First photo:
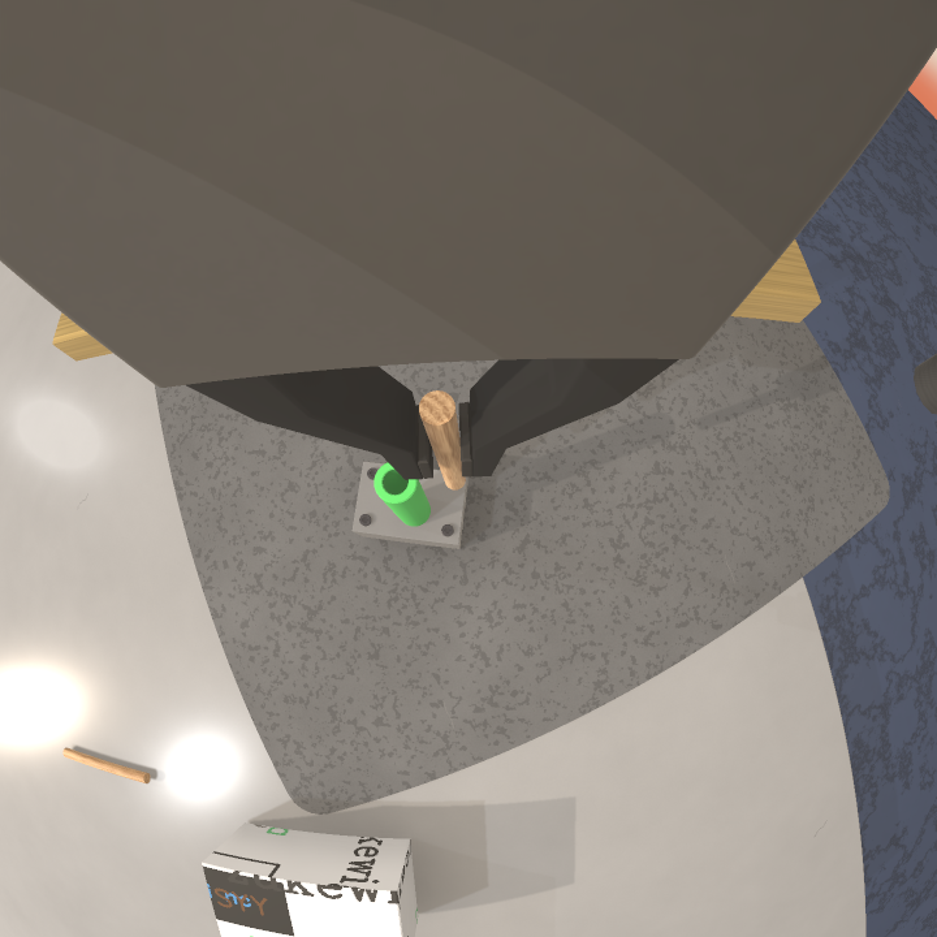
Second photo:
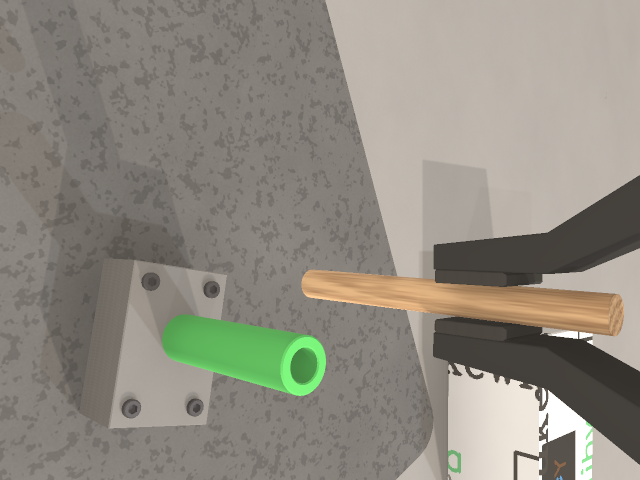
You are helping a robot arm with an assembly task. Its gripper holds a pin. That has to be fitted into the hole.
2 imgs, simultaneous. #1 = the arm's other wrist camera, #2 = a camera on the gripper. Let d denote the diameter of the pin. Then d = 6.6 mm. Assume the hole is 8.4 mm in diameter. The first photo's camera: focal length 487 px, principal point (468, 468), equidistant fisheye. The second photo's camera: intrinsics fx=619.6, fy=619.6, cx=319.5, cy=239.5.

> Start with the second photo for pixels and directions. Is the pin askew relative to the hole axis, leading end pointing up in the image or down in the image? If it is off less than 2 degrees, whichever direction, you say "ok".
ok
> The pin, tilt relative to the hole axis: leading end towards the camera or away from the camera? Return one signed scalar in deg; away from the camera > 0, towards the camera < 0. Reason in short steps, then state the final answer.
Leading end at (311, 283)
50 mm back along its center line: (508, 304)
If it were straight, that would be at (503, 298)
The difference has a component of 6.3 px away from the camera
At about 3.1 px/mm, that's 6.3 / 3.1 = 2.0 mm
Its tail end leans asin(2.0 / 50) = 2° that way, so its leading end points towards the camera
So: -2
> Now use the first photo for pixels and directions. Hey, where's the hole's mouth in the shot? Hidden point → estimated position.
(395, 481)
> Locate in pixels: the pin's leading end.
(455, 479)
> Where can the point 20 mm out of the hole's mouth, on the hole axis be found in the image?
(385, 465)
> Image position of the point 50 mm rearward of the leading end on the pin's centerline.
(444, 435)
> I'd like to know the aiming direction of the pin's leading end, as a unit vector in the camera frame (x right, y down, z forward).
[0.02, 0.21, 0.98]
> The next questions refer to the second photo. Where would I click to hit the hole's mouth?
(305, 365)
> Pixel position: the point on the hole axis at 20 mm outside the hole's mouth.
(367, 379)
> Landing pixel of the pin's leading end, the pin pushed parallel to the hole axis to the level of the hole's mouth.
(307, 283)
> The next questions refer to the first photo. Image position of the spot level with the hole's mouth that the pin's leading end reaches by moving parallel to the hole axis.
(455, 480)
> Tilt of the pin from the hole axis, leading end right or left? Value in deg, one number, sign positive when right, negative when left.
1
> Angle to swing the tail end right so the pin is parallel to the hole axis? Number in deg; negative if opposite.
1
